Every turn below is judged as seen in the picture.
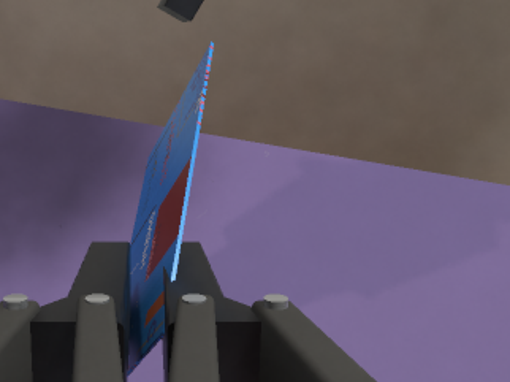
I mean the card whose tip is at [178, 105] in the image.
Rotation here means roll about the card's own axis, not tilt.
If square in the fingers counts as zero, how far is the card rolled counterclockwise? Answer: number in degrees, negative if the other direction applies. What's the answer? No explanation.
-18

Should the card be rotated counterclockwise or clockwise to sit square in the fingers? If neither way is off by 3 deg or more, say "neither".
counterclockwise
